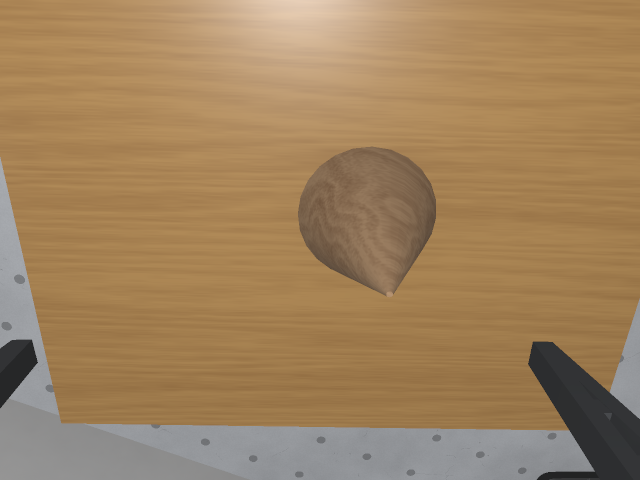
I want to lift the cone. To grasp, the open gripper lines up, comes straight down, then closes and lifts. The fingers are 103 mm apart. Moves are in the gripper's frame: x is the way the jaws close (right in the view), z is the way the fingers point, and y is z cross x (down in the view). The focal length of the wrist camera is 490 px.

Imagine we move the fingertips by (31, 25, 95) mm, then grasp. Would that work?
Yes
